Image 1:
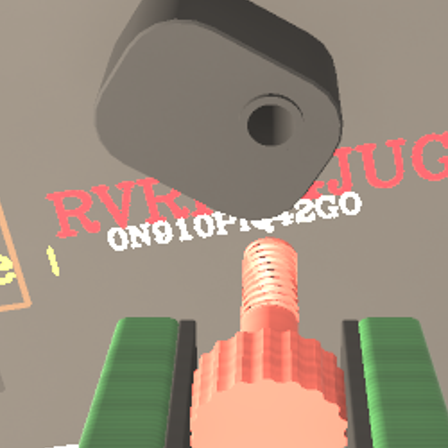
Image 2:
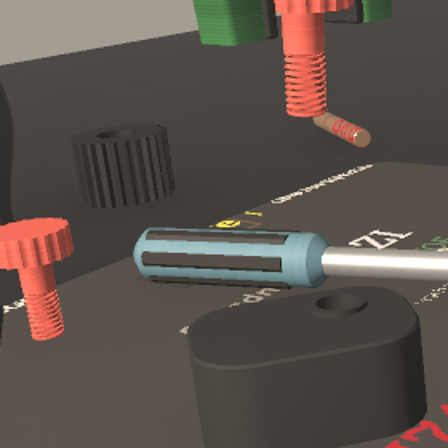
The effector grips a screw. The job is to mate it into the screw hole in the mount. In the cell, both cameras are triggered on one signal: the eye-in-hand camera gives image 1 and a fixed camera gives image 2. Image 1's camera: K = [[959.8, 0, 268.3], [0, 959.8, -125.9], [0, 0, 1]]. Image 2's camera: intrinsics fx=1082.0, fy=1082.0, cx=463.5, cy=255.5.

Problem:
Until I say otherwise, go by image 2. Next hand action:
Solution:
Tilt the screw's tail end 4° left and 5° to the far side, pivoting on its leading end. Move the screw 2 mm right and 2 mm to the near side. Then slide it straight in.
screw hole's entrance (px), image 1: (271, 125)
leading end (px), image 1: (270, 256)
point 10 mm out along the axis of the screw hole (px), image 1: (271, 156)
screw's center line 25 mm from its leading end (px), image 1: (268, 414)
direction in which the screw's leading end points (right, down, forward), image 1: [0.01, -0.41, 0.91]
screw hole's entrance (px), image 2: (337, 301)
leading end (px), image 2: (306, 112)
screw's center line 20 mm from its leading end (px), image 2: (302, 7)
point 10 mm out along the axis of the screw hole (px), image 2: (332, 255)
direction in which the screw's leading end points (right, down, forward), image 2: [-0.01, 0.92, 0.40]
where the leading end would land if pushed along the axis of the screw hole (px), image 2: (328, 299)
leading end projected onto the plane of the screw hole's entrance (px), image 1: (269, 113)

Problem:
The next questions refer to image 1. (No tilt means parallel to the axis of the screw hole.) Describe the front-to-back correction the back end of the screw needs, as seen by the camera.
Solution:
Leaning toward the camera

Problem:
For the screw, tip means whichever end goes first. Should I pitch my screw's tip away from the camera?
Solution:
Yes.
